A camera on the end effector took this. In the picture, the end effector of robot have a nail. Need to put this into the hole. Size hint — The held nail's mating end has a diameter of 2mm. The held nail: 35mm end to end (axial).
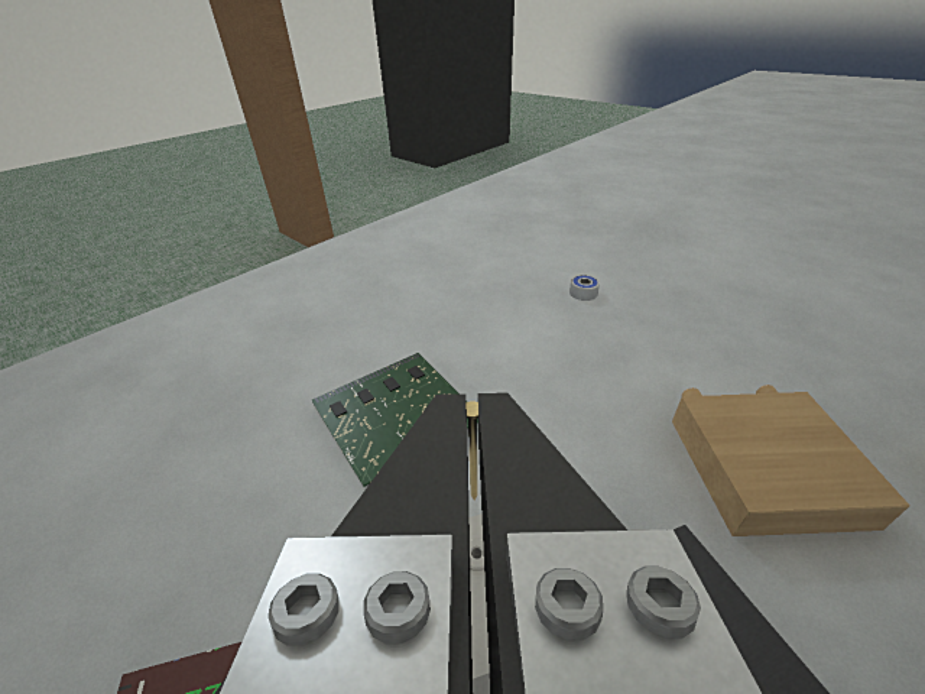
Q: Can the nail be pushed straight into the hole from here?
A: Yes. It's lined up and straight, so guide it straight in.
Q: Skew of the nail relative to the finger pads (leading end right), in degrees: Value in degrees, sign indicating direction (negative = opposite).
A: 0
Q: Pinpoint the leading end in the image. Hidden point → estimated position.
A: [474, 500]
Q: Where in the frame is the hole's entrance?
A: [476, 552]
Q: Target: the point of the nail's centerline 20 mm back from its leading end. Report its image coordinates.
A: [473, 452]
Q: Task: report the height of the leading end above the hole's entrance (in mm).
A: 28.1
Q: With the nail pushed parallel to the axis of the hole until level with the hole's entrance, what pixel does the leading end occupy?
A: [475, 552]
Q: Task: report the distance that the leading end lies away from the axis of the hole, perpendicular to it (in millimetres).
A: 0.4
